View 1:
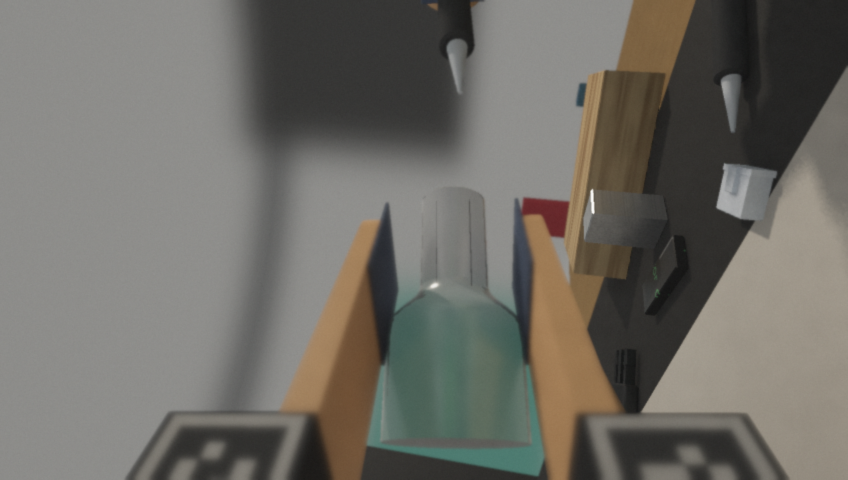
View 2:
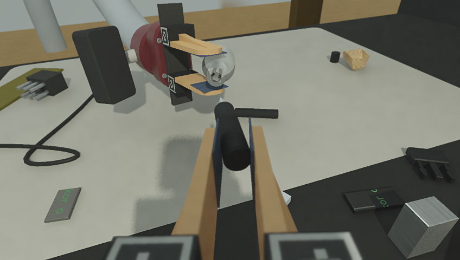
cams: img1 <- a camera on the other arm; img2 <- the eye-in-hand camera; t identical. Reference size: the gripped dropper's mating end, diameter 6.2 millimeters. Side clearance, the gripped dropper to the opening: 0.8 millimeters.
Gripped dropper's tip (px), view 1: (460, 92)
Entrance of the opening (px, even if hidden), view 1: (453, 202)
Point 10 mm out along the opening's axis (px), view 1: (452, 167)
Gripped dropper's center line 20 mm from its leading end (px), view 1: (457, 49)
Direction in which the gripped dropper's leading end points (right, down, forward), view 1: [0.00, 0.82, -0.57]
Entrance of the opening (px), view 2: (216, 77)
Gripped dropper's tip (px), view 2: (220, 98)
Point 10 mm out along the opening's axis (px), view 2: (215, 81)
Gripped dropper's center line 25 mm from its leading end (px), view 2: (224, 113)
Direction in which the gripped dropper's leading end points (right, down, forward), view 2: [-0.12, -0.42, 0.90]
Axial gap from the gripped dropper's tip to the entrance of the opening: 39.0 mm
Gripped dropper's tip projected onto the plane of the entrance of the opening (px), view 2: (223, 79)
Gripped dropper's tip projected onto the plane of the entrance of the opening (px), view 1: (462, 213)

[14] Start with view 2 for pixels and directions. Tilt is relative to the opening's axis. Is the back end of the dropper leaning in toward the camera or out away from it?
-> toward

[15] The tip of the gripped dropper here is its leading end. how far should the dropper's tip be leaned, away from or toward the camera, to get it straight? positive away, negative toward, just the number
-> -3.9°

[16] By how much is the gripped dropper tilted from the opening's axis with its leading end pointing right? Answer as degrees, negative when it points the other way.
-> -7.4

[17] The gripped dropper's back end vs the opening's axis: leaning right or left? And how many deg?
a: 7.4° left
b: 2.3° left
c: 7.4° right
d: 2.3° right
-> c

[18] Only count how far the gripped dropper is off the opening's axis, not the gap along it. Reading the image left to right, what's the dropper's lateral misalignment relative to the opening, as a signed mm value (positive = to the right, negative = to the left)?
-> +5.8 mm
